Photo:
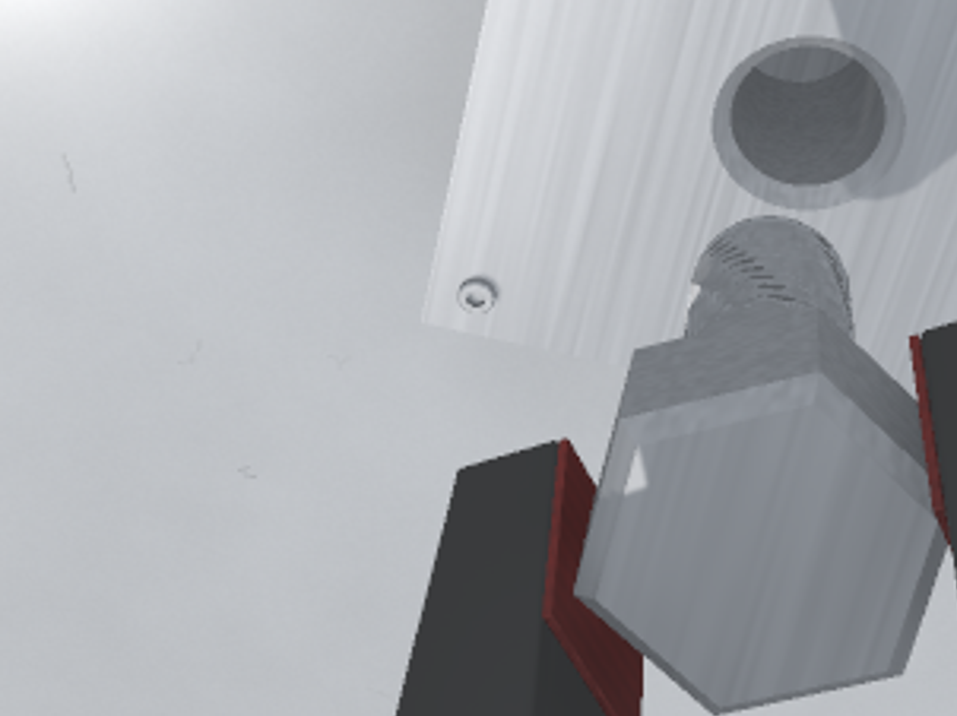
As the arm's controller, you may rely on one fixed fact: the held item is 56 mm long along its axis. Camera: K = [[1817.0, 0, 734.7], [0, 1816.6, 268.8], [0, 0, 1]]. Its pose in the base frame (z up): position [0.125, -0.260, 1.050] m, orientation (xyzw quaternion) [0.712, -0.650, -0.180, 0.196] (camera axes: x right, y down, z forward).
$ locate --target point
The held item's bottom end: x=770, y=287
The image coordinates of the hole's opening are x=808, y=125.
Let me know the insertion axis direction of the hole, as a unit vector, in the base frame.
[0.00, 0.00, -1.00]
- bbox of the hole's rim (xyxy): [731, 54, 886, 193]
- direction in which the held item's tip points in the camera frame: [0.02, -0.34, 0.94]
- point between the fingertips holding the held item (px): x=771, y=460
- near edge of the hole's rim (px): x=805, y=53

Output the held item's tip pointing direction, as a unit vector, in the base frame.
[-0.19, -0.04, -0.98]

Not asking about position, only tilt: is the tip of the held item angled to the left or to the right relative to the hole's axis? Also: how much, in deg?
0.7 degrees right

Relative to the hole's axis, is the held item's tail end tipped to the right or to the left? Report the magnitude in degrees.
0.7 degrees left
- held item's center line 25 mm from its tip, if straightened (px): x=774, y=435

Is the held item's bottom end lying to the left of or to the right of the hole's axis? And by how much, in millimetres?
5 mm left

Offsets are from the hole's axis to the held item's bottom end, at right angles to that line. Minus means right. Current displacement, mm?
5 mm
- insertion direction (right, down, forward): [0.00, -0.51, 0.86]
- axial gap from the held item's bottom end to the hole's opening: 20 mm

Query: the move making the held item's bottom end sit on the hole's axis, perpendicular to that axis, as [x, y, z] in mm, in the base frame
[8.3, -3.6, 0.0]

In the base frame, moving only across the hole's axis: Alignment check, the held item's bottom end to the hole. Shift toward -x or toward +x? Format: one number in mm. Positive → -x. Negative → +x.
-8
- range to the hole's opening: 19.5 cm

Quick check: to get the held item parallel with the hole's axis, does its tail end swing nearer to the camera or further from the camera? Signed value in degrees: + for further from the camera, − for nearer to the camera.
11.3

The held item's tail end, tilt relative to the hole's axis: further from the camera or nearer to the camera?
nearer

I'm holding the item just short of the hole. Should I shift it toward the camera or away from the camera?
I should shift it toward the camera.

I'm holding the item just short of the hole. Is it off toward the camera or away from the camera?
It's off away from the camera.
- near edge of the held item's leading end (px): x=766, y=218
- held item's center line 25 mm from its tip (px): x=768, y=387
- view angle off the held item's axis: 20.2 degrees
